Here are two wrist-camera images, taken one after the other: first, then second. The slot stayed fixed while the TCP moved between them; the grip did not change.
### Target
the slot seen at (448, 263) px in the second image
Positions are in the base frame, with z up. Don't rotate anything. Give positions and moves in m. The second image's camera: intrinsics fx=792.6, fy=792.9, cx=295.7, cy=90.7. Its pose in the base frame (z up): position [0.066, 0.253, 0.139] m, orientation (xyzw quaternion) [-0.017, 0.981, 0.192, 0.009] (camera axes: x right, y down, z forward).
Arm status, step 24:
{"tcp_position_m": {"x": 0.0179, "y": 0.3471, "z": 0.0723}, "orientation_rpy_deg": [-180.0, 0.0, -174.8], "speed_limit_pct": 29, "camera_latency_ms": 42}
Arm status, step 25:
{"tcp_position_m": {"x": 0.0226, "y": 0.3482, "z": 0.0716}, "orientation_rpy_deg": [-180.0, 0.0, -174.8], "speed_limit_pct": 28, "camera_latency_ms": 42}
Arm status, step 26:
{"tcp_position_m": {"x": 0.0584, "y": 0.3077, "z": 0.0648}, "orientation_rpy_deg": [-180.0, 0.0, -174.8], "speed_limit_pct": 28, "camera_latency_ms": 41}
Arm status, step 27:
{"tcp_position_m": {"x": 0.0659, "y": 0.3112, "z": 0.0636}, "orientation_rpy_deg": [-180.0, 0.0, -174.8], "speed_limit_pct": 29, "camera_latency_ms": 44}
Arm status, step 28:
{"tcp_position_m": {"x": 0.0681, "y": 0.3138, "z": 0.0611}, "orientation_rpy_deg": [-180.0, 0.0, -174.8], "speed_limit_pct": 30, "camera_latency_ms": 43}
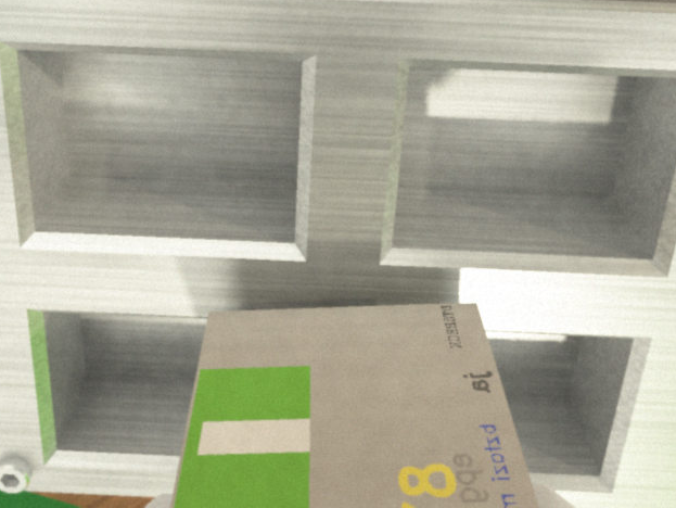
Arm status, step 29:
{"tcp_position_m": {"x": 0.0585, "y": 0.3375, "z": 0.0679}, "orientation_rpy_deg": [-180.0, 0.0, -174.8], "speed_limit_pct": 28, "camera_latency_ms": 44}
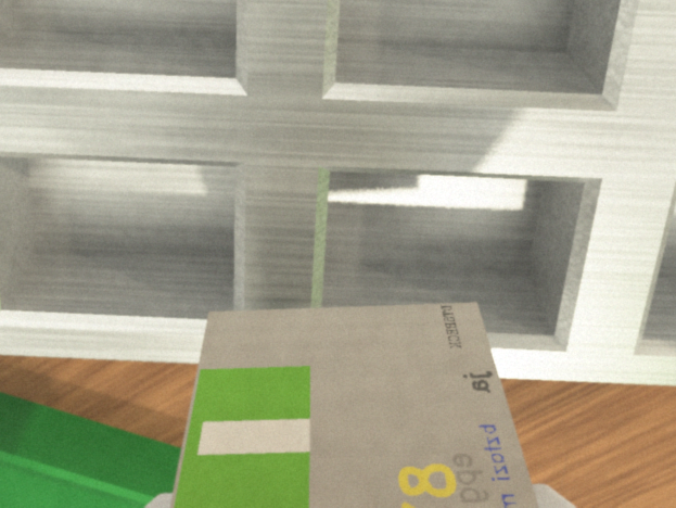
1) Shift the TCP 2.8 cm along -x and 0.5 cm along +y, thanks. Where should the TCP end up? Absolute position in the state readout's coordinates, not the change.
{"x": 0.0305, "y": 0.3425, "z": 0.0679}
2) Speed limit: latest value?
28%
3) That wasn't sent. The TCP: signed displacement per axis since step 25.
{"x": 0.0359, "y": -0.0107, "z": -0.0037}
